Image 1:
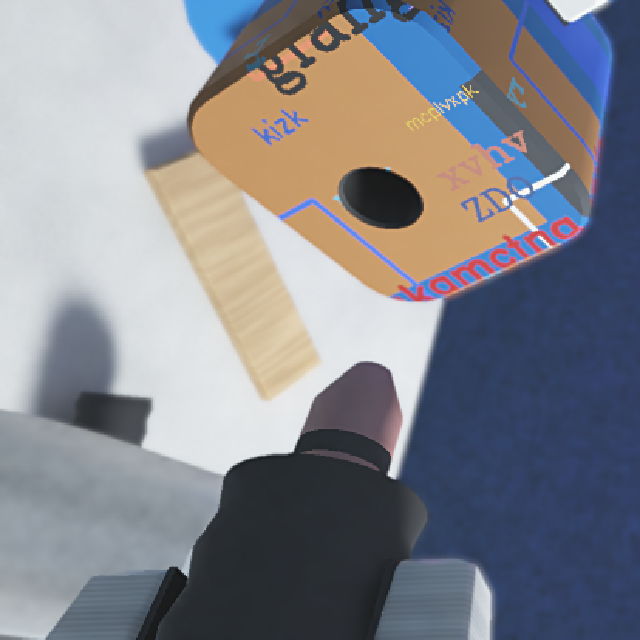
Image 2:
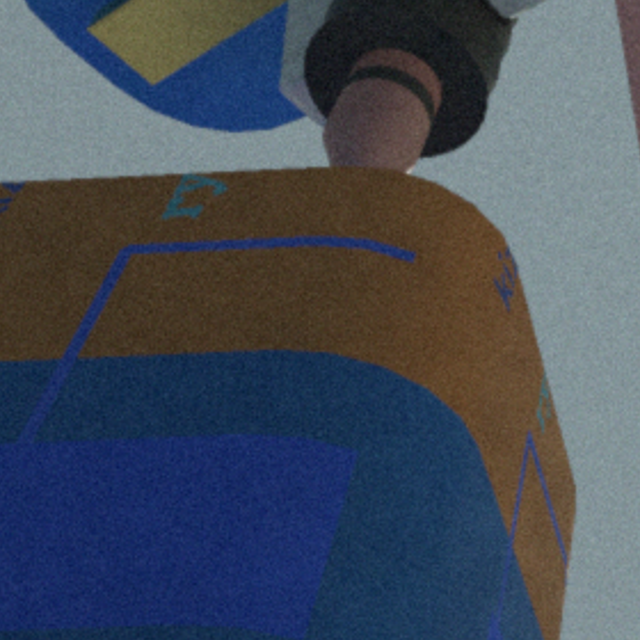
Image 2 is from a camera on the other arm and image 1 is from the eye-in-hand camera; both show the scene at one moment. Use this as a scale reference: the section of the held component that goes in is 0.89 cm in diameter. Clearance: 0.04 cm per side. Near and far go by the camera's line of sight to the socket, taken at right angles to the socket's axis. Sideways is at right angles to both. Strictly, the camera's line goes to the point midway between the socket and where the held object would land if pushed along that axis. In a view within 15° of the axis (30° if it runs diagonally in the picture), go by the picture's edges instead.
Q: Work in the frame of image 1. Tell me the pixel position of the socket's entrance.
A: [381, 199]
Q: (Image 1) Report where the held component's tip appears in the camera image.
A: [372, 372]
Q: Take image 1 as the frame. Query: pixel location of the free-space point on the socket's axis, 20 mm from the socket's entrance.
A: [333, 318]
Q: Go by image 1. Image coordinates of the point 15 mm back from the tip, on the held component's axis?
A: [325, 507]
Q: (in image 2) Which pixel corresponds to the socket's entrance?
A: [347, 397]
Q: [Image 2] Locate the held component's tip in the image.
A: [356, 178]
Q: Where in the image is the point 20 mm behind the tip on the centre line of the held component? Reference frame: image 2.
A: [410, 55]
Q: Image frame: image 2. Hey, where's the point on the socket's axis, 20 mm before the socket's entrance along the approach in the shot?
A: [403, 215]
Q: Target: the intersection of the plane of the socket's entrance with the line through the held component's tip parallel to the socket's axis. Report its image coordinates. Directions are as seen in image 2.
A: [267, 423]
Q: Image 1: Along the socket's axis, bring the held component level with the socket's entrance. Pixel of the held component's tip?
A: [433, 191]
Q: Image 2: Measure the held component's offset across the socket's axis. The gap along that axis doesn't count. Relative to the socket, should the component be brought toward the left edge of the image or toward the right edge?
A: It should be brought toward the right edge.
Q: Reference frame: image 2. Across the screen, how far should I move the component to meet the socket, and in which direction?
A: 4.8 mm to the right
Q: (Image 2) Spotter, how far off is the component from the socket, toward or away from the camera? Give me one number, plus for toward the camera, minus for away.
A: -5.3 mm
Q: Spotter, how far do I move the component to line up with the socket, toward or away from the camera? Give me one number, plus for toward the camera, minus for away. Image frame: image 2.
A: +5.3 mm
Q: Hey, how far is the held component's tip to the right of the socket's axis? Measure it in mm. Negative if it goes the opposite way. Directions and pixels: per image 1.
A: 5.6
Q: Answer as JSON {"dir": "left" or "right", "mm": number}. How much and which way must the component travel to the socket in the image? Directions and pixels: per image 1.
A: {"dir": "left", "mm": 5.6}
